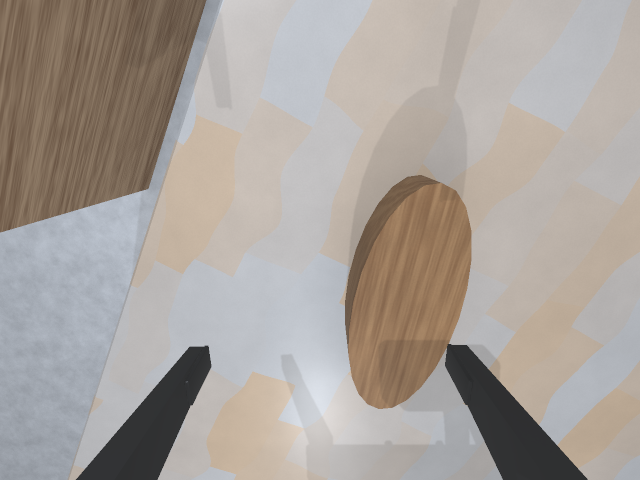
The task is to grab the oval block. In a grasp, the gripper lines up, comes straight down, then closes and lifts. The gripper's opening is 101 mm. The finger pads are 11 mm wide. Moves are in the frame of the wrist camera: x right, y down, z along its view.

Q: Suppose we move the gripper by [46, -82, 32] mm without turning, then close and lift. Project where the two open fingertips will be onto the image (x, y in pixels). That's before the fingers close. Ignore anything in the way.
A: [318, 179] and [509, 176]

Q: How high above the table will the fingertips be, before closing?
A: 25 mm

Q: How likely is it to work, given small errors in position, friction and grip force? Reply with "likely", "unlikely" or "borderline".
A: unlikely
